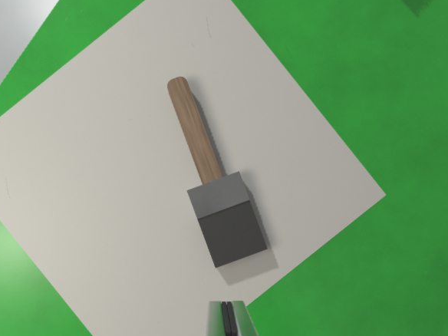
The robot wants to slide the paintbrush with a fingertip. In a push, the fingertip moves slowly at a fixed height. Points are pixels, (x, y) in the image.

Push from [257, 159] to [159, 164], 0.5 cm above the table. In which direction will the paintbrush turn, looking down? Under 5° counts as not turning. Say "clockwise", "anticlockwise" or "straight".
anticlockwise
